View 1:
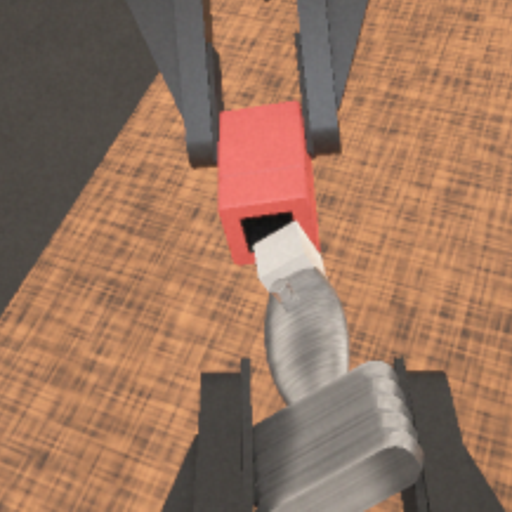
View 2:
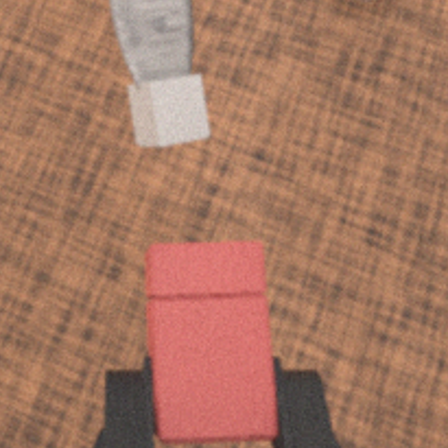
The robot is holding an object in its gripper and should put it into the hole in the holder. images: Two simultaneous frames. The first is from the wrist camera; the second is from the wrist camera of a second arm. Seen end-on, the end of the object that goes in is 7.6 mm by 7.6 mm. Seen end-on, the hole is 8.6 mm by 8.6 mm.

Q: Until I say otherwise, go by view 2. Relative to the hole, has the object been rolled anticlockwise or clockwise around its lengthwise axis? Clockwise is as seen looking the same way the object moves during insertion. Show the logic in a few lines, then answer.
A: Across its tip, its midline runs from (147, 146) to (197, 137)
Matched to the hole, that would run from (145, 146) to (200, 137)
So it's rolled about 20° anticlockwise
Answer: Anticlockwise

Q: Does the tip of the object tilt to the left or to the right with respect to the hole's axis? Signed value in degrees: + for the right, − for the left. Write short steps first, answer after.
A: Tip at (173, 141)
10 mm back along its center line: (161, 68)
If it were straight, that would be at (169, 70)
The difference has a component of 7.2 px to the left
At about 7.25 px/mm, that's 7.2 / 7.25 = 1.0 mm
Its back end leans asin(1.0 / 10) = 6° that way, so its tip points to the right
Answer: 6

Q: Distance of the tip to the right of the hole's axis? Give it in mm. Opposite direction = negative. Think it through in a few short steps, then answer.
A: Tip at (173, 141), hole at (200, 246)
Gap along the axis ≈ 12.9 mm
Pushed straight in, it lands at (178, 241)
Its miss has a component of 22.2 px to the left
Scale that way ≈ 7.38 px/mm
Offset = 22.2 / 7.38 = 3.0 mm
Answer: -3.0

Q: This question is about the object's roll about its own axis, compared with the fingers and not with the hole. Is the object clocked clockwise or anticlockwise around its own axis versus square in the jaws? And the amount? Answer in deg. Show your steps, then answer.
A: Across its tip, its midline runs from (147, 146) to (197, 137)
Square in the fingers, that would run from (145, 145) to (200, 138)
So it's rolled about 32° anticlockwise
Answer: 32° anticlockwise

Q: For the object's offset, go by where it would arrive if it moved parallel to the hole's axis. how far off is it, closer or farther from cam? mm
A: closer, 11.1 mm

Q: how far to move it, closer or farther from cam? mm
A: farther, 11.1 mm

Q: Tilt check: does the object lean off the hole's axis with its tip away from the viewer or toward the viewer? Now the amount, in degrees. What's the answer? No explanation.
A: 15° away

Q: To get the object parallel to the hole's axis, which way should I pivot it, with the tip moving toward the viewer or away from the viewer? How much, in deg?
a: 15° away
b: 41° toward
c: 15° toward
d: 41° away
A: c
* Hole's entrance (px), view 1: (270, 232)
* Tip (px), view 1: (287, 249)
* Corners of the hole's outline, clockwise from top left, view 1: (240, 219), (291, 212), (299, 245), (249, 252)
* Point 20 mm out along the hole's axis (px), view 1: (274, 336)
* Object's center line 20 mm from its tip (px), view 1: (306, 338)
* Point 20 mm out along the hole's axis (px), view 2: (192, 107)
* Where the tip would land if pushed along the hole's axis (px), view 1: (283, 185)
